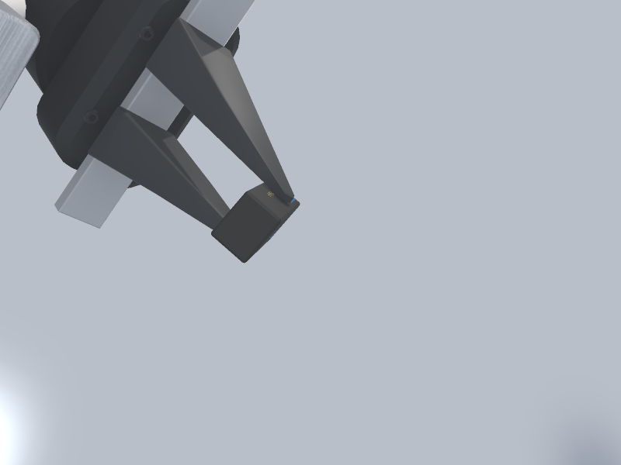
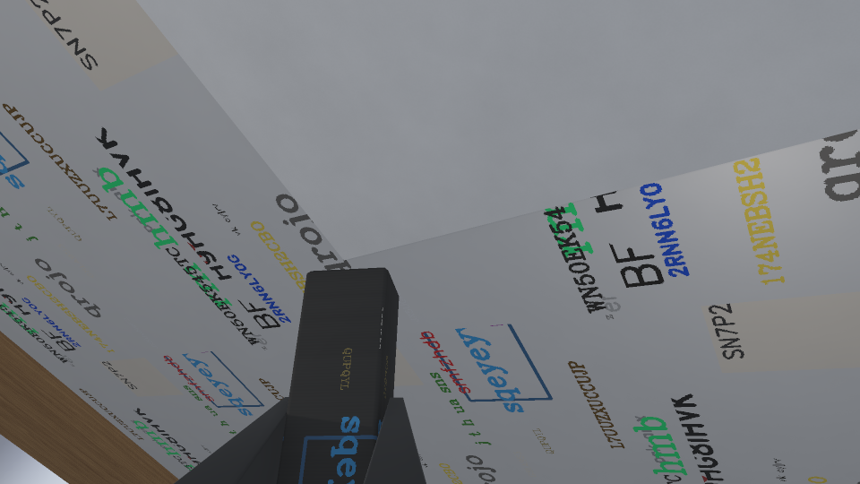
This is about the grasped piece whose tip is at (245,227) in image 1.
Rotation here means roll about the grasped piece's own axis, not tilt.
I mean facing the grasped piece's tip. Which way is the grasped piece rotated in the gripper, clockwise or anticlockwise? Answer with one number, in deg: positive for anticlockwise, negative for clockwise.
-5
